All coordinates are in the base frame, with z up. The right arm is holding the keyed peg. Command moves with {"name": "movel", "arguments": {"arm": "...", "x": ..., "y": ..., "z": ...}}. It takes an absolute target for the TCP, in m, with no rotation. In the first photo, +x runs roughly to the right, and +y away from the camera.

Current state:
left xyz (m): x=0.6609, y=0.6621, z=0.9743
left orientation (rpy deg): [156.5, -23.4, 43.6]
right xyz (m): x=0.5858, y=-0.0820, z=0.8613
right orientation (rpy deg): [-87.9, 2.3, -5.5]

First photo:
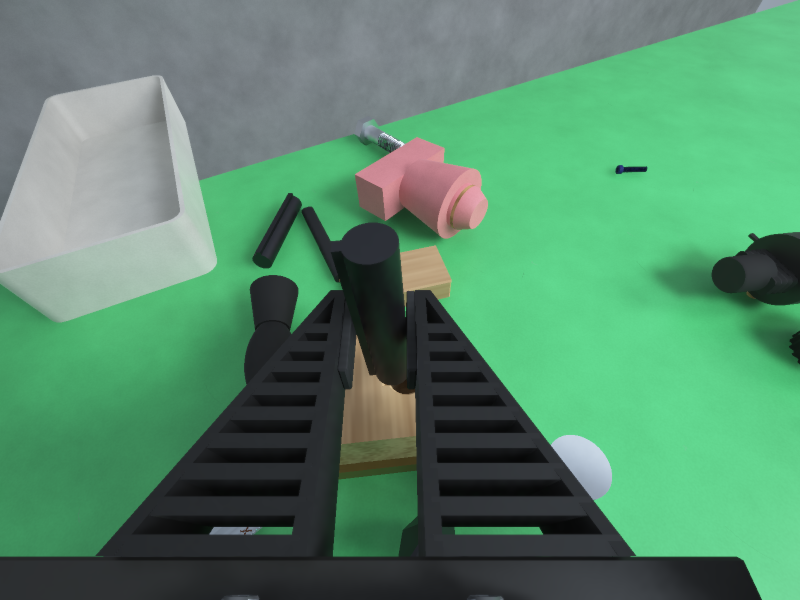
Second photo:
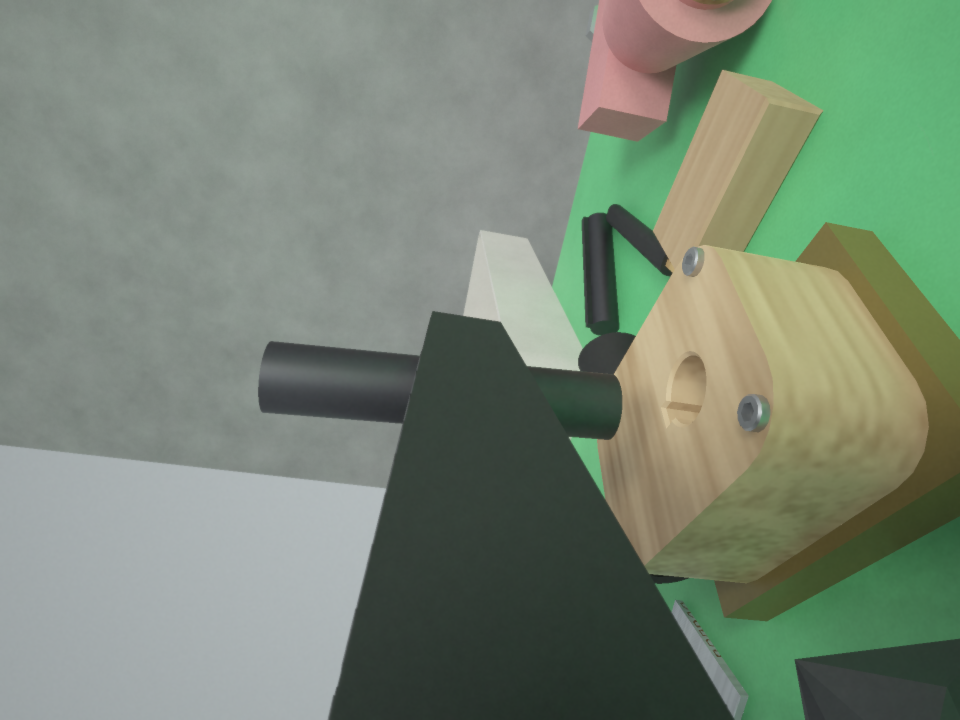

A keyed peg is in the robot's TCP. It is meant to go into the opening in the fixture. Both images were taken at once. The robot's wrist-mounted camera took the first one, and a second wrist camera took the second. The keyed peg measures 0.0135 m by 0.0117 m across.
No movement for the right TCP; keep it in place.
{"name": "movel", "arguments": {"arm": "right", "x": 0.5858, "y": -0.0820, "z": 0.8613}}
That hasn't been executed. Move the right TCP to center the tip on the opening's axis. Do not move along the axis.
{"name": "movel", "arguments": {"arm": "right", "x": 0.5902, "y": -0.0791, "z": 0.8613}}
